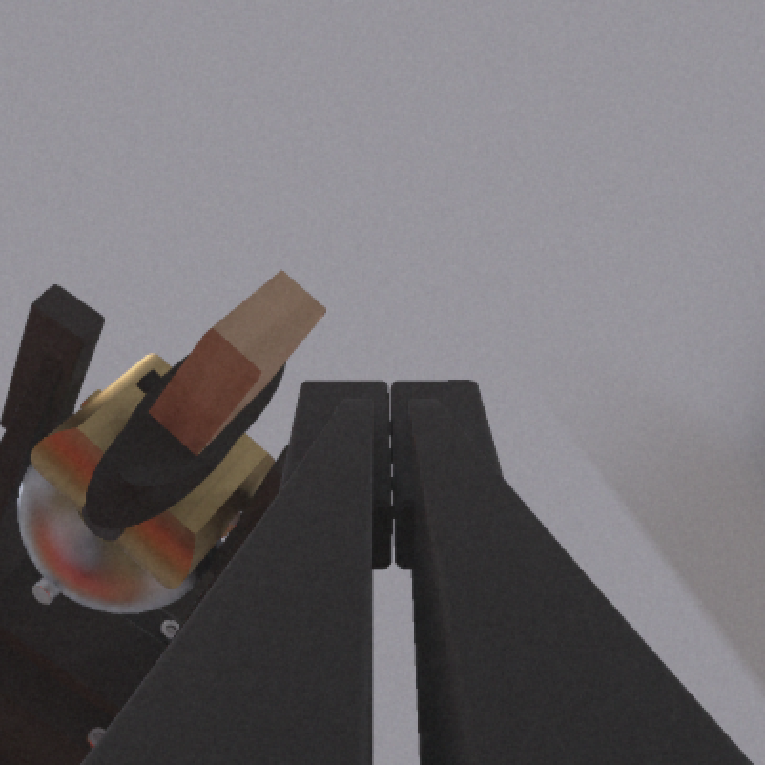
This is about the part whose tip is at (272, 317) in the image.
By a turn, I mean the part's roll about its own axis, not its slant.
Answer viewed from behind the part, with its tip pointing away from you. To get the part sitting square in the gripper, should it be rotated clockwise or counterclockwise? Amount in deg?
4 degrees clockwise

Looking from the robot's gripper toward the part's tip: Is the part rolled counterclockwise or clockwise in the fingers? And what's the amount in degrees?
4 degrees counterclockwise

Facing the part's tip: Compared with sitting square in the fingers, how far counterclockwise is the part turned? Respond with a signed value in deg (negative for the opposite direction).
-4

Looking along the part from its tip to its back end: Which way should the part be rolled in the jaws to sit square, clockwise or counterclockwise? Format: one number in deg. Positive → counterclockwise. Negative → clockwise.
4
